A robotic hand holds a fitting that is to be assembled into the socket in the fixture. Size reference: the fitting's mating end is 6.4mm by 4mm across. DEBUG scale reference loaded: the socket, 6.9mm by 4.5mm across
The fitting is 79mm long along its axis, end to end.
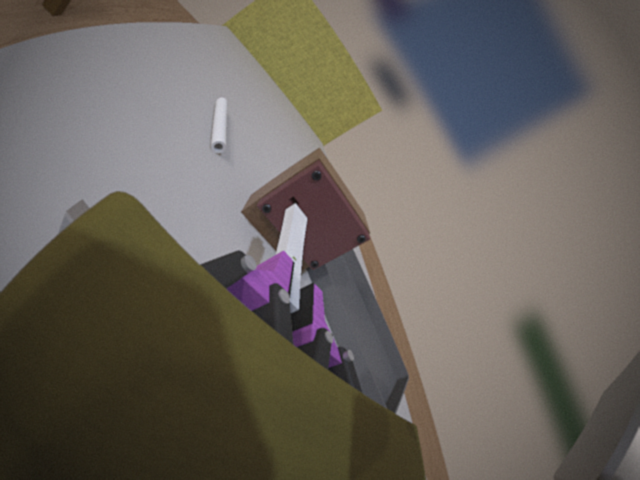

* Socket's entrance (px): (294, 201)
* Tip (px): (297, 210)
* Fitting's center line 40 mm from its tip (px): (290, 246)
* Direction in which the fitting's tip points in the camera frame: [0.00, -0.54, 0.84]
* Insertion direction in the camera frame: [0.00, -0.53, 0.85]
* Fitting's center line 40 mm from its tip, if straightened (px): (291, 246)
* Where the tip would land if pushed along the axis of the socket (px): (299, 199)
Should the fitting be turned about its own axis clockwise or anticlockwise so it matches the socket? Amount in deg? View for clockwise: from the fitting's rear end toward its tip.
Unclear from this view: somewhere between 4 degrees clockwise and 24 degrees anticlockwise. A closer look or another angle would help.
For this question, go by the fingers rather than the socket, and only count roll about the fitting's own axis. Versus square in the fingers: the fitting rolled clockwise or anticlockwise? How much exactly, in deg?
Unclear from this view: probably between 14 degrees clockwise and 14 degrees anticlockwise. A closer look or another angle would help.
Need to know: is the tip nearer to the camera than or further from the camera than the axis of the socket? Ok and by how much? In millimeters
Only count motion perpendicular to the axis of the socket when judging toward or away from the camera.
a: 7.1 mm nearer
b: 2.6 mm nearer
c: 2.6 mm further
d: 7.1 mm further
b
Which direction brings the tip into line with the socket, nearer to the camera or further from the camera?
Further
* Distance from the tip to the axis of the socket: 4.1 mm
